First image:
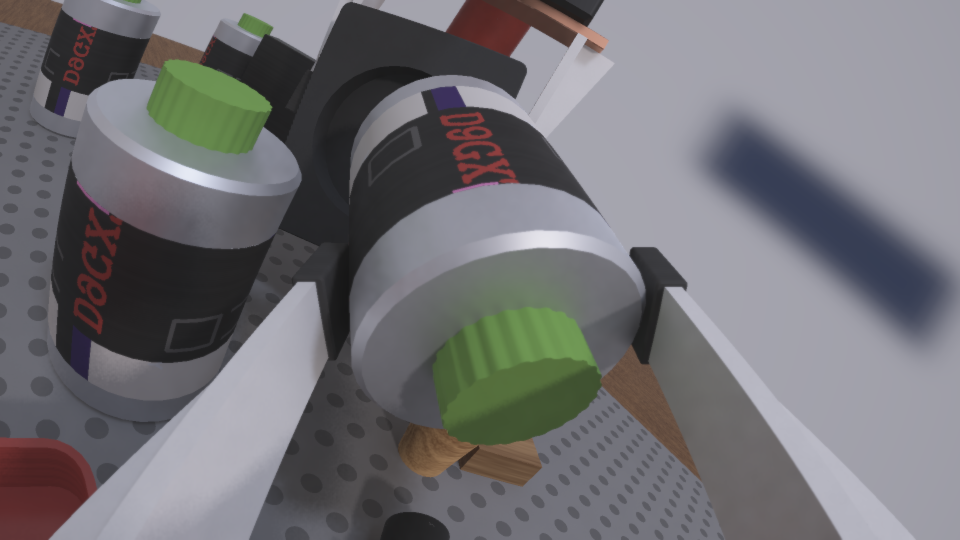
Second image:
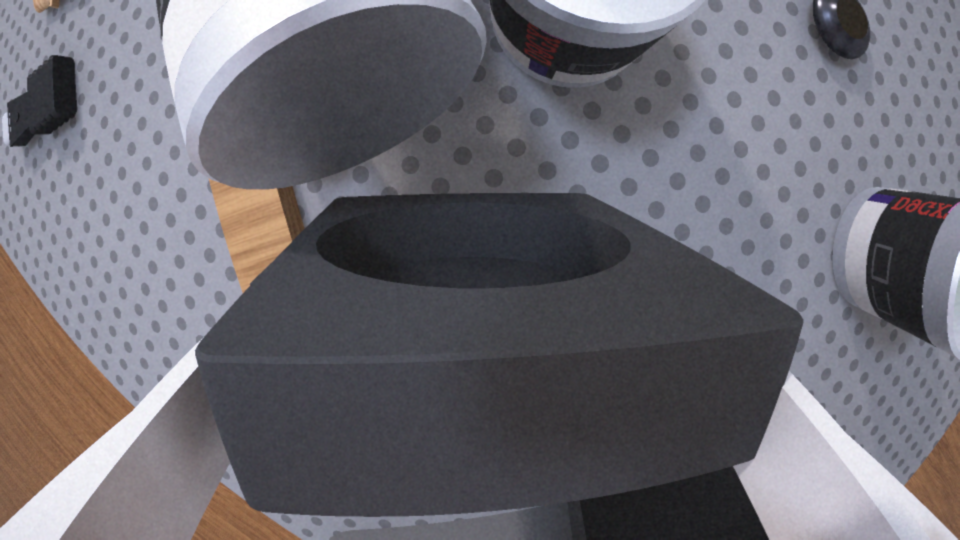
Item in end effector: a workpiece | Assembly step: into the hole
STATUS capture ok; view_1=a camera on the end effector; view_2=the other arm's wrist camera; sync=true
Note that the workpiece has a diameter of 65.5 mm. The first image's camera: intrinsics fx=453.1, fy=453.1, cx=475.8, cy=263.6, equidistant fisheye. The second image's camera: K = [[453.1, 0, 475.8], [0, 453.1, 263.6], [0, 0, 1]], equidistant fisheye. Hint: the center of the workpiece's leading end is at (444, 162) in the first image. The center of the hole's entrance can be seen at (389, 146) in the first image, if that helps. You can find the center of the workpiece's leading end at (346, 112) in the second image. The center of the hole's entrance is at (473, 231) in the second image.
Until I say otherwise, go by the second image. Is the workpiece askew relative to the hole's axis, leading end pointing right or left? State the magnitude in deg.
23° right
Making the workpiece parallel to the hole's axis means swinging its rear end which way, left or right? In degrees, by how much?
23° right
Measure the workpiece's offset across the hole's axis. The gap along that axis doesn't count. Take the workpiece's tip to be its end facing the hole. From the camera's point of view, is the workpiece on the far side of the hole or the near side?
The near side
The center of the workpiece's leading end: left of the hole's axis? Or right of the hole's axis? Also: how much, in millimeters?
26.4 mm left
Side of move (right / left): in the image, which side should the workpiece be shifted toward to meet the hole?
Right
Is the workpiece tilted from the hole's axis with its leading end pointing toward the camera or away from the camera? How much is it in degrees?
25° toward
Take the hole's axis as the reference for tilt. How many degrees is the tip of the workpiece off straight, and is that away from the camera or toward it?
25°, toward the camera
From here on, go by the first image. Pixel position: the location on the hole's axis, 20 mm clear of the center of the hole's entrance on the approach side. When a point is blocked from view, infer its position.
(378, 142)
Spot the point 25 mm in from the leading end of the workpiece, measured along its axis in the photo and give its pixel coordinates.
(457, 202)
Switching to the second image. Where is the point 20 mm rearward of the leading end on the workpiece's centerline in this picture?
(315, 42)
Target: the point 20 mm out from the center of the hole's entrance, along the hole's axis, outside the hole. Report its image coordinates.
(474, 139)
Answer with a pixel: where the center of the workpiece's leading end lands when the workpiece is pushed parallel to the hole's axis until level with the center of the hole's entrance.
(352, 237)
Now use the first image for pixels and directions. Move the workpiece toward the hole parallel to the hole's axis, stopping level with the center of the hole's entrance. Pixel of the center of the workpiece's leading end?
(450, 164)
